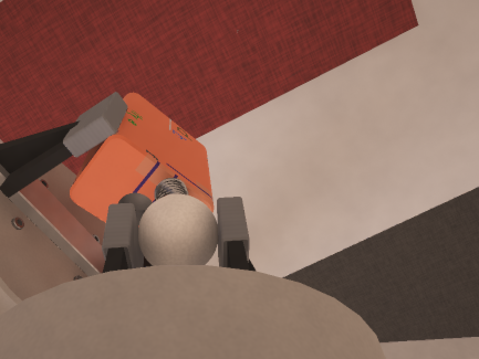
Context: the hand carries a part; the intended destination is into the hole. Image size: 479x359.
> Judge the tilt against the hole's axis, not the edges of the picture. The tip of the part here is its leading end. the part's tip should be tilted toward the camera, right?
no

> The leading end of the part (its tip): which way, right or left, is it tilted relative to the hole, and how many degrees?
Left, 6°

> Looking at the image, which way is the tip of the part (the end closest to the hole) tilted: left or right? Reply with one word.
left

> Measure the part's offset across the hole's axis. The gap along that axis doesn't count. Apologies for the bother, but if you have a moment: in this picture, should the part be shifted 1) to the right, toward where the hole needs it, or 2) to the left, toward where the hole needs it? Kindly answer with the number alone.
2

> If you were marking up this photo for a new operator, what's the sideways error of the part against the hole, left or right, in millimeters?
Right, 11.5 mm

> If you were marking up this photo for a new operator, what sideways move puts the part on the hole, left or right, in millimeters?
Left, 11.5 mm

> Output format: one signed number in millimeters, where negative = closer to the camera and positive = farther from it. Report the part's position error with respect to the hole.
-9.1
